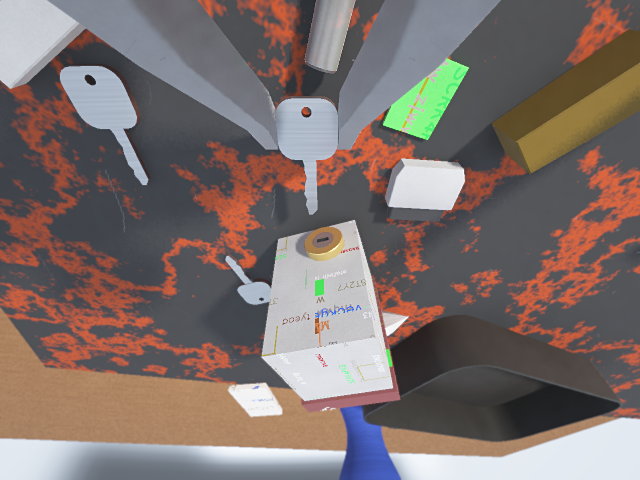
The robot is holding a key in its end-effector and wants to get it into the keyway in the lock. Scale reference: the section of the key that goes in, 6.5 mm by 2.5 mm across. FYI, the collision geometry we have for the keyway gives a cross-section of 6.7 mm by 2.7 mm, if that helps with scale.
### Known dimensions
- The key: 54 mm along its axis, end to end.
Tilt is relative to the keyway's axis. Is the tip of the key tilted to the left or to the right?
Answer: The tip is tilted to the left.
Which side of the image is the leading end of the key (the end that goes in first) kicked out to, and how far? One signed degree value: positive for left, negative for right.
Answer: 16°
